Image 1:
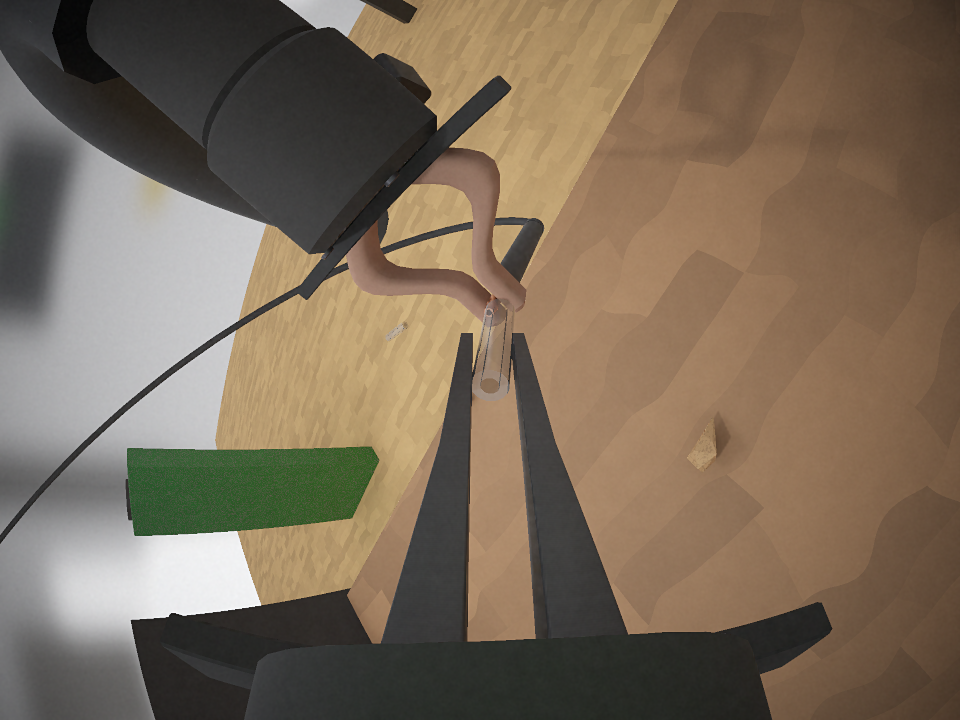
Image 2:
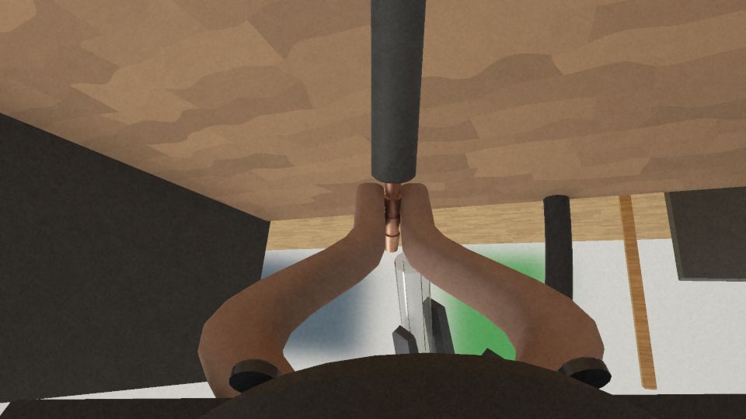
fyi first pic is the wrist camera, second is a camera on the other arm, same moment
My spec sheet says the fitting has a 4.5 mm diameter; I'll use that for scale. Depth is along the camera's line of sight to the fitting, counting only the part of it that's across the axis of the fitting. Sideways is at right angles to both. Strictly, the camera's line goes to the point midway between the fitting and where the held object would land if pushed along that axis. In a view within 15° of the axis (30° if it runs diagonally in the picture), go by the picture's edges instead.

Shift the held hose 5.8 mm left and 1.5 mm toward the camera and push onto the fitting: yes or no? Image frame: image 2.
No. Swing the held hose's tail end 6 deg left and 7 deg toward the camera, pivoting on its leading end. Then make that move, and push it straight on.
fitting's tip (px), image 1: [488, 312]
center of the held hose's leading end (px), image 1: [500, 311]
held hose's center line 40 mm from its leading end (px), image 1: [489, 385]
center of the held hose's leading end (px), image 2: [411, 260]
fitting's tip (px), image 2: [391, 248]
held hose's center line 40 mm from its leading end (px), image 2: [418, 348]
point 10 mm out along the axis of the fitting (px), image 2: [390, 278]
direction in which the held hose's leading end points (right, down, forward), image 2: [-0.10, -0.83, -0.56]
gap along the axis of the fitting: 4.5 mm
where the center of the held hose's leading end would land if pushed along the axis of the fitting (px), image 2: [412, 247]
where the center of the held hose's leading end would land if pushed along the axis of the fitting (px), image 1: [503, 305]
